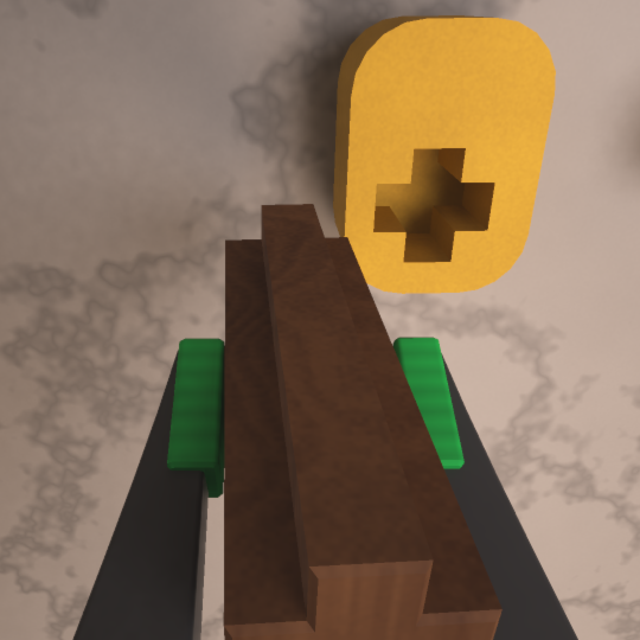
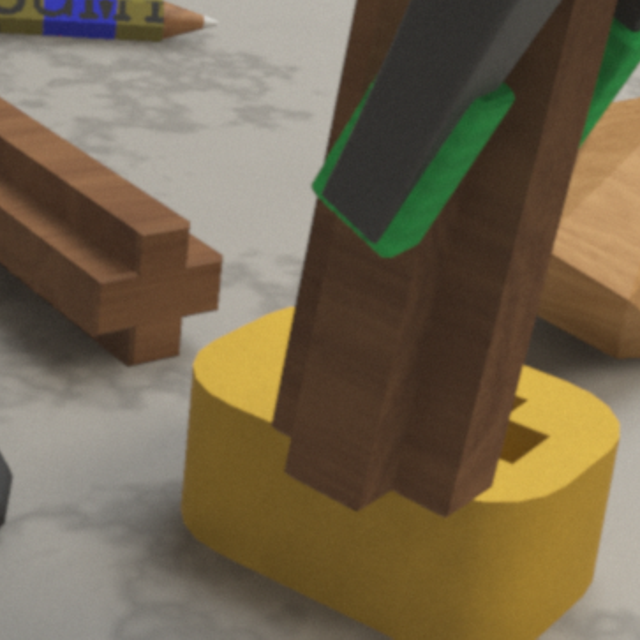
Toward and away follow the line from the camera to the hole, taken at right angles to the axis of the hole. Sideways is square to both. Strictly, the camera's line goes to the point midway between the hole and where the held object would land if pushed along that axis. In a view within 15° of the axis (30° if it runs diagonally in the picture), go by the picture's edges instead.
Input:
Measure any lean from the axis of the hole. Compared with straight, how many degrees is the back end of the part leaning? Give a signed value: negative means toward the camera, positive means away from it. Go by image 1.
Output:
+5°
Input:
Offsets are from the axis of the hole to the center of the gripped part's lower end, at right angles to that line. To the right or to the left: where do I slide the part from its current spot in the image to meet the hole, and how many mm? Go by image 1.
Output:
To the right, 27.7 mm
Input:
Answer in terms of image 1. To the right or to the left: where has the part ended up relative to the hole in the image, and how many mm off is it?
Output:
To the left, 27.7 mm
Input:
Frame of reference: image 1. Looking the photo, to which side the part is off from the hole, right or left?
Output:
Left
